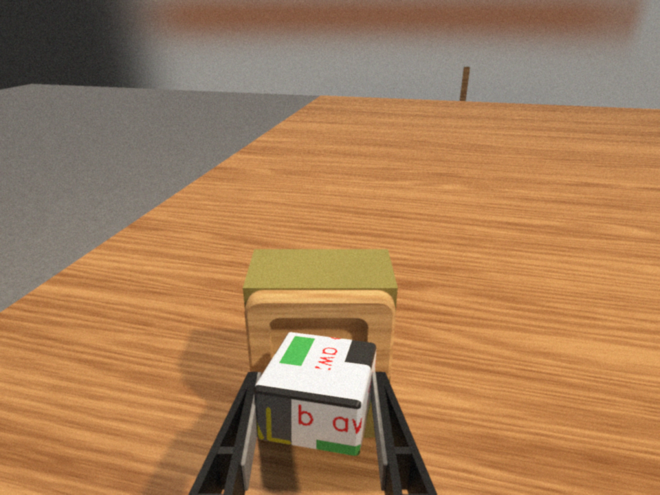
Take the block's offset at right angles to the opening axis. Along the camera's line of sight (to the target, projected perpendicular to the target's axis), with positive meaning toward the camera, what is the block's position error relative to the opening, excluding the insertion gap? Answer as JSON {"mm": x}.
{"mm": 3.2}

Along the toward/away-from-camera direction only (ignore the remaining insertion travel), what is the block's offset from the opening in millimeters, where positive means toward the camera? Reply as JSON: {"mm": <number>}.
{"mm": 3.2}

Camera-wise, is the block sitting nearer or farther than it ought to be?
nearer

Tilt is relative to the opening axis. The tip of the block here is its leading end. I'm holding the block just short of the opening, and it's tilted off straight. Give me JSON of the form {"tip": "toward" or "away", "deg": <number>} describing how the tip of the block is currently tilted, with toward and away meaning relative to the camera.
{"tip": "away", "deg": 9}

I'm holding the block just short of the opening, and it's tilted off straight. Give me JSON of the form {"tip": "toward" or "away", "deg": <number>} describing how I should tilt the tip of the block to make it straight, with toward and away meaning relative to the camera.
{"tip": "toward", "deg": 9}

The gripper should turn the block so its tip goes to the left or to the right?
So the tip goes to the left.

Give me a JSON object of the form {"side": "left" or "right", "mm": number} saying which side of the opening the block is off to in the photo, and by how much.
{"side": "right", "mm": 3.5}

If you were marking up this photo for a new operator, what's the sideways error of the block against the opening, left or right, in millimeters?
Right, 3.5 mm
